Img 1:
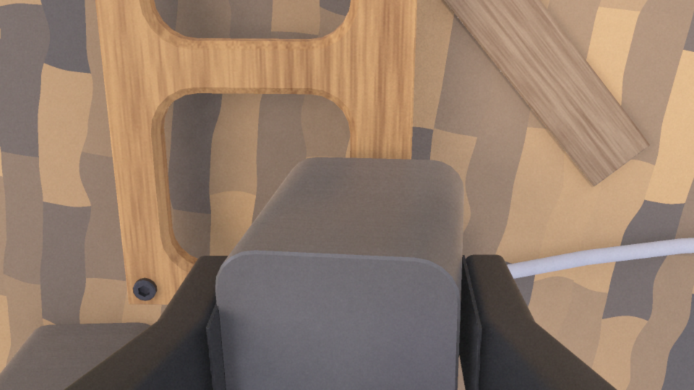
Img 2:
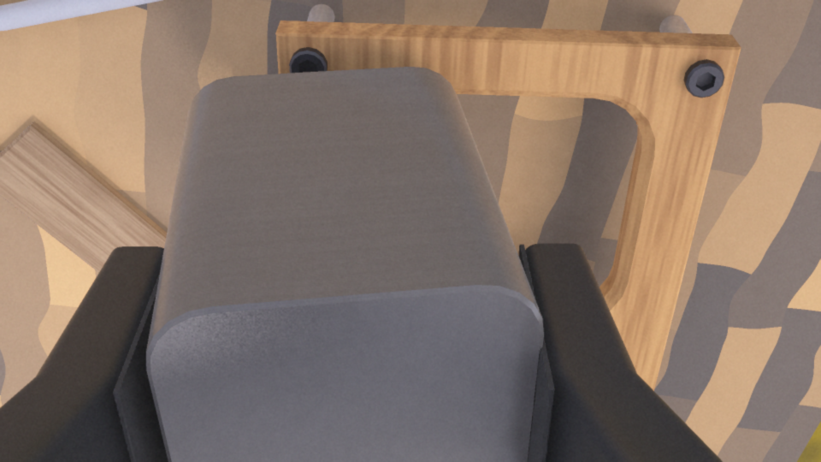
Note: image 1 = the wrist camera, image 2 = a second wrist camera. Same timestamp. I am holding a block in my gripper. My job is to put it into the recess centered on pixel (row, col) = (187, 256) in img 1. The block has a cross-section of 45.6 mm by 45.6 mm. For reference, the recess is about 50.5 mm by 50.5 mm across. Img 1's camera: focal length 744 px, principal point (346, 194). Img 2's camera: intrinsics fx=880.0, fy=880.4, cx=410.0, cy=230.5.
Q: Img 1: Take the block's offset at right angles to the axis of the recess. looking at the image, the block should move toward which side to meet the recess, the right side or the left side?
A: the left side
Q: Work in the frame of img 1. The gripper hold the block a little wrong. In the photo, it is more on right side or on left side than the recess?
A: Right side
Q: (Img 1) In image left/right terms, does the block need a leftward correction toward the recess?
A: Yes
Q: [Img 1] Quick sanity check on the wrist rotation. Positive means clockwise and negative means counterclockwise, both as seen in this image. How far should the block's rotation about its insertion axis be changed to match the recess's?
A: 2°
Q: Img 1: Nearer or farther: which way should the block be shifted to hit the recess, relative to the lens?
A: Nearer
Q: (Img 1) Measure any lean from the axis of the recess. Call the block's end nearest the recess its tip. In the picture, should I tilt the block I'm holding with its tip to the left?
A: Yes
